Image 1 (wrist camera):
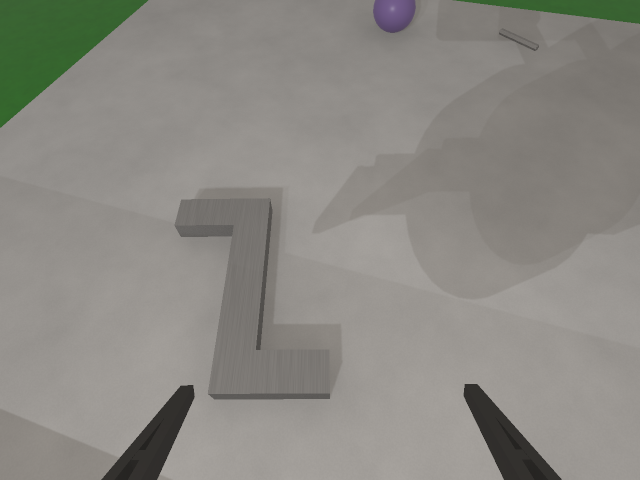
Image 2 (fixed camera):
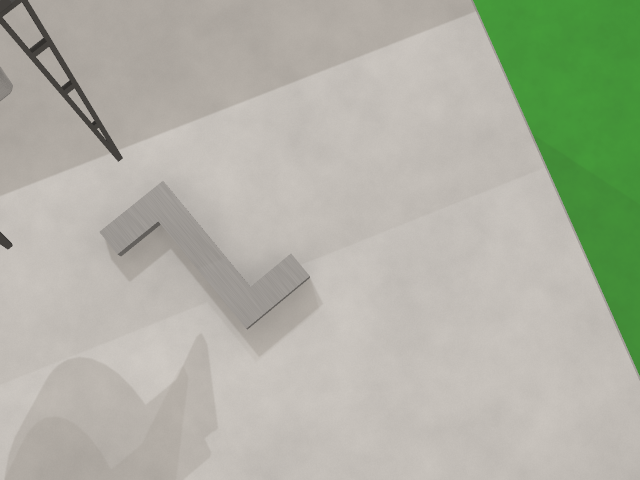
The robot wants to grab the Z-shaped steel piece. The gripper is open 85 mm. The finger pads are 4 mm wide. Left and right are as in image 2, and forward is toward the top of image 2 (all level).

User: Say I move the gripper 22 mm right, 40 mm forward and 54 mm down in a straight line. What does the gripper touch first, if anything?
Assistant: Nothing
